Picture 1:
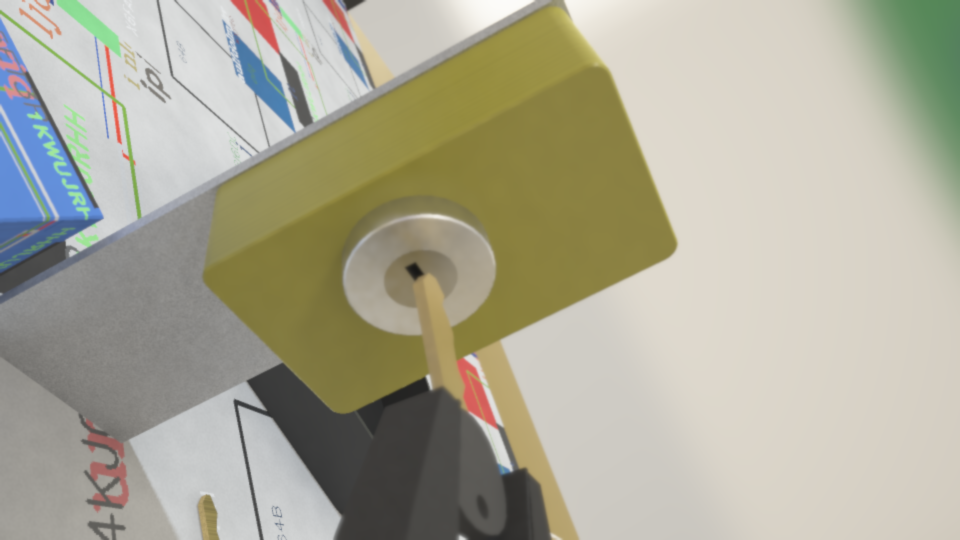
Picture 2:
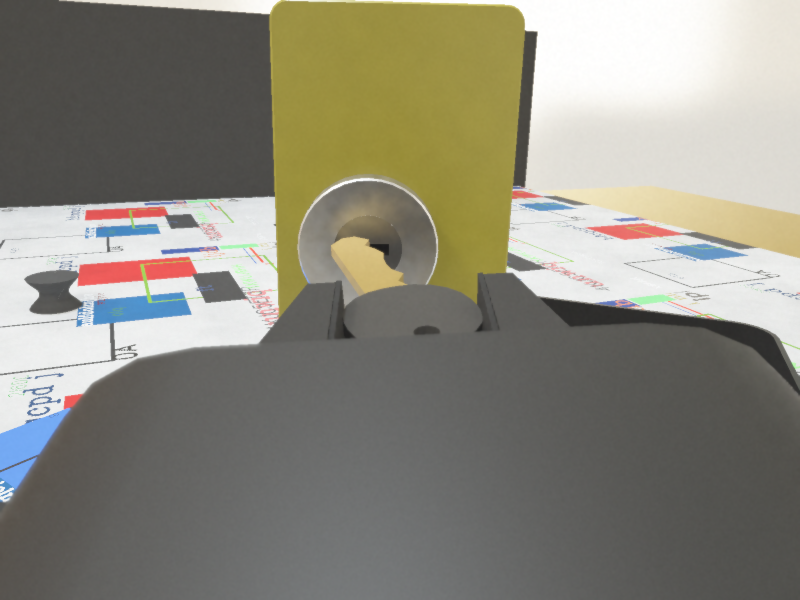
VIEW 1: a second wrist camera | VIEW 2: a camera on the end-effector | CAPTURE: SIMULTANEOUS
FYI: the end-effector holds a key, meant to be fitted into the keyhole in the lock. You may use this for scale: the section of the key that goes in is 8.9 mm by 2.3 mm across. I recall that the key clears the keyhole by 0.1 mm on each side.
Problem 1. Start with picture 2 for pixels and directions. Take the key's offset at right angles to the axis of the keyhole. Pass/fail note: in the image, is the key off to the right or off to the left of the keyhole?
Off to the left
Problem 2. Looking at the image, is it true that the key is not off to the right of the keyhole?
Yes
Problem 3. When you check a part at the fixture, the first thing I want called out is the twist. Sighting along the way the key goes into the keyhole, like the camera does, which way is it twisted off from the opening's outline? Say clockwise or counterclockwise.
counterclockwise
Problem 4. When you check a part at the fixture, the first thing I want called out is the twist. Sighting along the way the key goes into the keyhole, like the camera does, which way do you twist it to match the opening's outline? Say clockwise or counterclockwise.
clockwise
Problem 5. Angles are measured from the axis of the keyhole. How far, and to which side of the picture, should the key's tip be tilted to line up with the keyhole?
18° to the right
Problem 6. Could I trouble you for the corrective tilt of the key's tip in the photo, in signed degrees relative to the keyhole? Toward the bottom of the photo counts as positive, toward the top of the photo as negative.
+7°
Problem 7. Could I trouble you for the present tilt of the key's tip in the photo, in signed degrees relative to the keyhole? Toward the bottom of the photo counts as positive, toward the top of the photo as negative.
-7°
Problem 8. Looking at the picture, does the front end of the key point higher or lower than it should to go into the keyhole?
higher
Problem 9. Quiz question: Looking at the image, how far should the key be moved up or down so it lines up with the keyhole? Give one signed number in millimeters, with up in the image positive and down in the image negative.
-2.9 mm
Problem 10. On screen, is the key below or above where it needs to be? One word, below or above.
above
